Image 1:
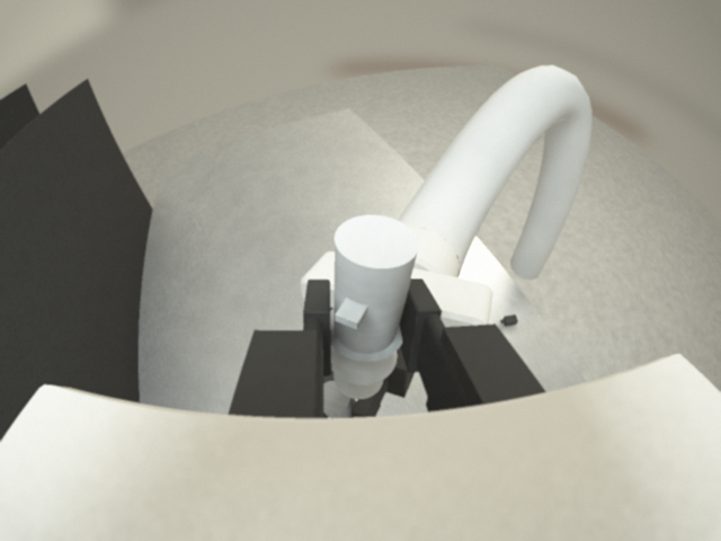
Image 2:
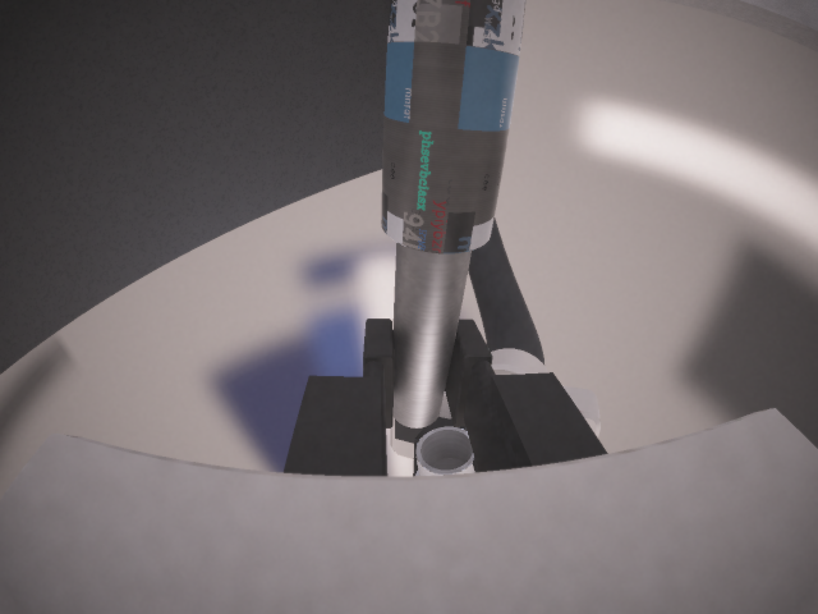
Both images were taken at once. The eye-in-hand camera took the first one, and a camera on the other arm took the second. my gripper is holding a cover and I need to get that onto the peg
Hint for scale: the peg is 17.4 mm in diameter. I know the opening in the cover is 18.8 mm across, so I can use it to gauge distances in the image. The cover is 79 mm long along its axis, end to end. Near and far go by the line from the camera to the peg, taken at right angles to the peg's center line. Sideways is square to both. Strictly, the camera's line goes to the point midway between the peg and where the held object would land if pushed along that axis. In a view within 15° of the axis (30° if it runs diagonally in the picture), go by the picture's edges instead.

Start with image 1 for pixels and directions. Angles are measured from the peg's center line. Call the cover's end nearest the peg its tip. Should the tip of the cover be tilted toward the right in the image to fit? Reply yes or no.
yes
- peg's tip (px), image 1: (332, 397)
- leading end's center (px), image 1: (358, 376)
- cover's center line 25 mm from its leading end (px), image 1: (362, 348)
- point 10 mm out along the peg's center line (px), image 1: (327, 390)
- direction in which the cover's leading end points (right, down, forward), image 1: [-0.07, 0.72, 0.69]
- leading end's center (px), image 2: (446, 449)
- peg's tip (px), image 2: (415, 407)
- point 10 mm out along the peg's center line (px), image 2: (413, 422)
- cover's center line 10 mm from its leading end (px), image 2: (448, 464)
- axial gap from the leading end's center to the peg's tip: 12 mm
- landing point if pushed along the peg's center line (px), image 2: (451, 432)
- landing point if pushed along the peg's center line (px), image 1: (362, 384)

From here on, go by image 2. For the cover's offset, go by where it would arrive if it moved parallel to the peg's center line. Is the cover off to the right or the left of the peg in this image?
The right

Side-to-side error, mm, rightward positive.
14 mm

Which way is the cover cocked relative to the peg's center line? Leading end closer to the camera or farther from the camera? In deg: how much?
8.0° farther

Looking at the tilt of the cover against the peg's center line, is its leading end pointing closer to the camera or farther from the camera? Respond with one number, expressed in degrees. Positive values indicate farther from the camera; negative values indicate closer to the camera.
8.0

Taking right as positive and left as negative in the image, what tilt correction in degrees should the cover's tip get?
11.9°
